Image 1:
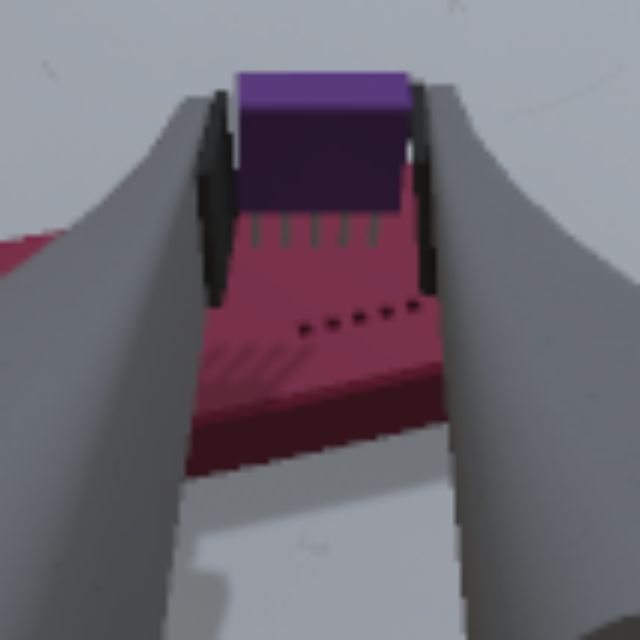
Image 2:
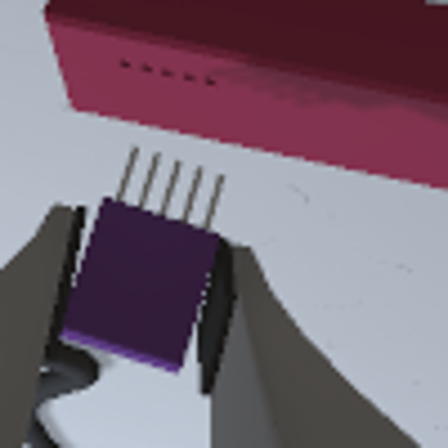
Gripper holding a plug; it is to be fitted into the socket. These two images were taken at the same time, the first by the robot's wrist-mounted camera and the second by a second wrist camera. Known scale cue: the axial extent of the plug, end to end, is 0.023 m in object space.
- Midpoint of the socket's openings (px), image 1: [359, 317]
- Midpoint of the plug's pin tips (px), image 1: [314, 242]
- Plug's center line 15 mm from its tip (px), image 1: [320, 148]
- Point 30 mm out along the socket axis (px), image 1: [378, 135]
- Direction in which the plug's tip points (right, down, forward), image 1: [-0.10, 0.66, 0.75]
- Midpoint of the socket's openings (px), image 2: [167, 73]
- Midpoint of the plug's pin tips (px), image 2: [179, 161]
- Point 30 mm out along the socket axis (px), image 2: [89, 313]
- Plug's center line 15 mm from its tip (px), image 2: [141, 281]
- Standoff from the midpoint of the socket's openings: 9 mm
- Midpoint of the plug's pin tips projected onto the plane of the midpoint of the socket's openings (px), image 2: [199, 95]
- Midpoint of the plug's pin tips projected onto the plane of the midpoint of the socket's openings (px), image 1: [311, 291]

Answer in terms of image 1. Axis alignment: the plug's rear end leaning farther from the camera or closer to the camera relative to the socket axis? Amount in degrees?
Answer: 0.0 degrees

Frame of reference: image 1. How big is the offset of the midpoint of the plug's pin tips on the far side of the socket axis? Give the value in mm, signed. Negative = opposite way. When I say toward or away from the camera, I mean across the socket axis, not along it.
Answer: +2

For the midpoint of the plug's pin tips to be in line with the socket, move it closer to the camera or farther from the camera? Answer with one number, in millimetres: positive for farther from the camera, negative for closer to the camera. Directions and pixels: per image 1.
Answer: -2

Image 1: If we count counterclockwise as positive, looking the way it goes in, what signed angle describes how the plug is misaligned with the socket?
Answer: -13.3°

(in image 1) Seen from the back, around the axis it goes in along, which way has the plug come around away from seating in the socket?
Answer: Clockwise

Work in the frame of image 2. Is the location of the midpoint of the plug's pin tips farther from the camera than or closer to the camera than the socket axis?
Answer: Farther

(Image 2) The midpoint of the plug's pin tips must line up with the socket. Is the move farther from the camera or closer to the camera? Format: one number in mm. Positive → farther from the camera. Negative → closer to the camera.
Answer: -3
